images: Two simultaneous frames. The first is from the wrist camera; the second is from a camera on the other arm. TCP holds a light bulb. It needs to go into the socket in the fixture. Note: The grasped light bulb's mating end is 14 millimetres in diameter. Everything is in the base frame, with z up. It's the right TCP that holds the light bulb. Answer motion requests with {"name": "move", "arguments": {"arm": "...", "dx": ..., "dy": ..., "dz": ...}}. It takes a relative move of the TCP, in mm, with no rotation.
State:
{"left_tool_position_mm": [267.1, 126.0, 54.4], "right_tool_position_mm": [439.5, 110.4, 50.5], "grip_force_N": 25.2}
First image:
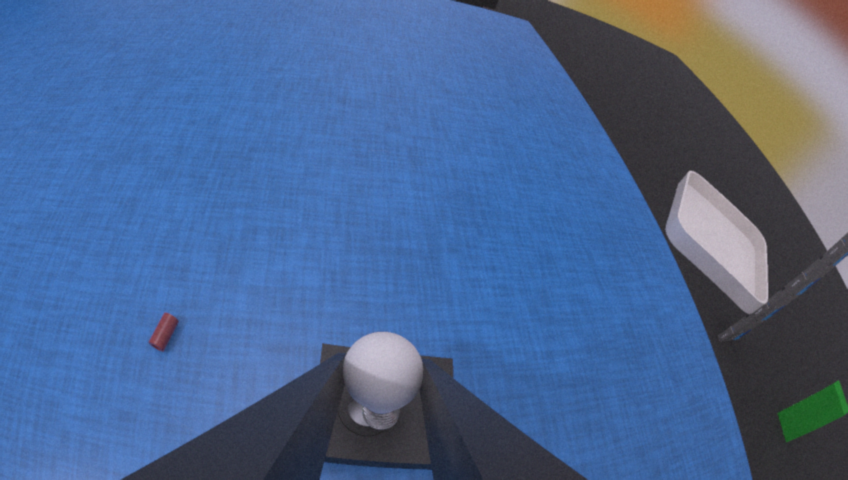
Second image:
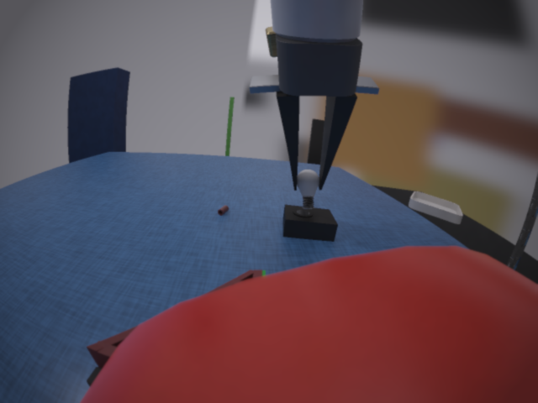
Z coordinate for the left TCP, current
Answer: 54.4
